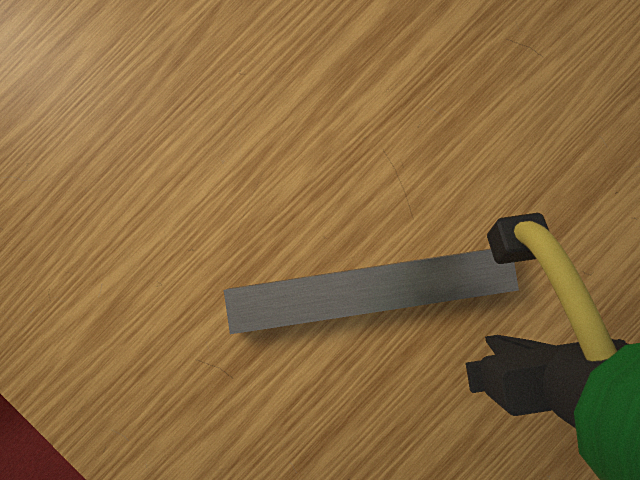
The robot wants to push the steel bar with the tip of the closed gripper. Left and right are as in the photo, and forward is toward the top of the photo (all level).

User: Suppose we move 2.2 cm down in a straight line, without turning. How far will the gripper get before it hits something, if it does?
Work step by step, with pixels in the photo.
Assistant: Path of the gripper's tip: [491, 337] to [480, 332]
Height above the table: 0.6 cm to -1.6 cm
After 0.7 cm, a finger hits the table at [489, 334].
Answer: About 0.7 cm
